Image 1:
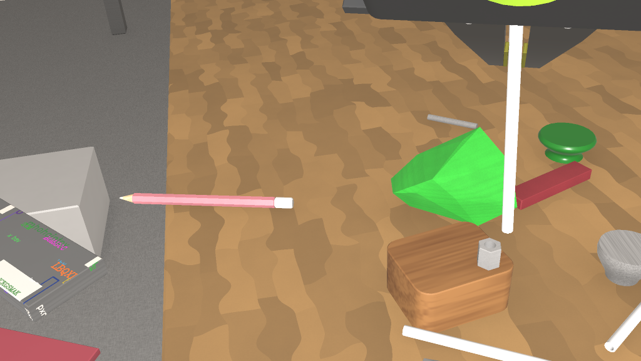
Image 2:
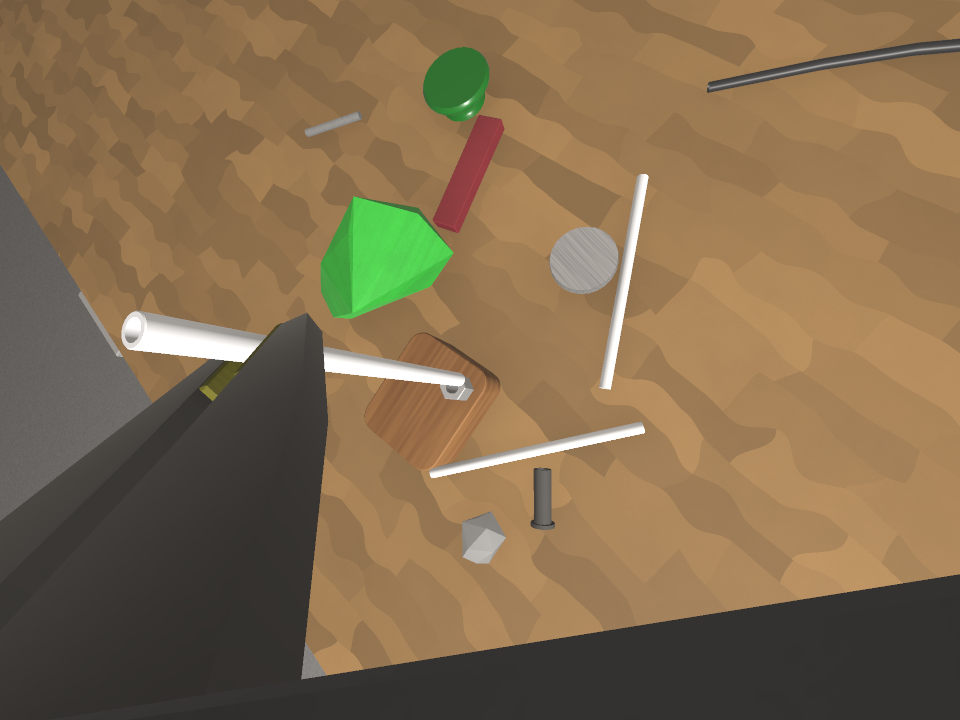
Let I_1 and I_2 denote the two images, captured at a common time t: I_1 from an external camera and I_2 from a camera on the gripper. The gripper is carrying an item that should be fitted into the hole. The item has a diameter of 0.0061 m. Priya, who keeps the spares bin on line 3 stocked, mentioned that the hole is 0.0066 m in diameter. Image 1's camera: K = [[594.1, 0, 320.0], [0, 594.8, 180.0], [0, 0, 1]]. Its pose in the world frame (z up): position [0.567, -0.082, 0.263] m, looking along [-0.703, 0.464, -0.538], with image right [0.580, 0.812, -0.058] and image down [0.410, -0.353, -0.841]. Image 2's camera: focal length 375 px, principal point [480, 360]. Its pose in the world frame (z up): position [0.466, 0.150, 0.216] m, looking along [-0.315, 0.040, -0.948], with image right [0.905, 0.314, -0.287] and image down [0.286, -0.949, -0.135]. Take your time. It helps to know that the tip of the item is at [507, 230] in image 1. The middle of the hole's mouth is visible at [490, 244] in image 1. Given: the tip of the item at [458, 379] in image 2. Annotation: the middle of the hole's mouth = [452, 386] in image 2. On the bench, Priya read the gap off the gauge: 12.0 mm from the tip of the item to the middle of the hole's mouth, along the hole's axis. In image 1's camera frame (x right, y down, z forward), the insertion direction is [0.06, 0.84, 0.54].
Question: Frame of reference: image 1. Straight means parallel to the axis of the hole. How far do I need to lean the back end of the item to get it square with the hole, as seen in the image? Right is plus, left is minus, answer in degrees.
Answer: 4.2°

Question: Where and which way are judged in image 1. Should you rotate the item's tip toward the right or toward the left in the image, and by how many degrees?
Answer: Toward the left, 4.2°

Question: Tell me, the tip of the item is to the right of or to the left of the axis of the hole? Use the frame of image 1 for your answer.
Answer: Right

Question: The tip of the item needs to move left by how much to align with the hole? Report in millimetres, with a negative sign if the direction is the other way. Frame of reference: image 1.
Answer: +8

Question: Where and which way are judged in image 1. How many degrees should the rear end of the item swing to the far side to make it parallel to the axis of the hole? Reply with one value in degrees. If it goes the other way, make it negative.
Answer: 0.0
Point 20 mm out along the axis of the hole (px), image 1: [493, 216]
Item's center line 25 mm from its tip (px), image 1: [508, 192]
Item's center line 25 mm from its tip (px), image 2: [432, 375]
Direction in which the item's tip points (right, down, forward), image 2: [0.35, 0.11, 0.93]
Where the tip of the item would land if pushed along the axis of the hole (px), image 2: [467, 381]
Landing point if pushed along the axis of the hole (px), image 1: [504, 247]
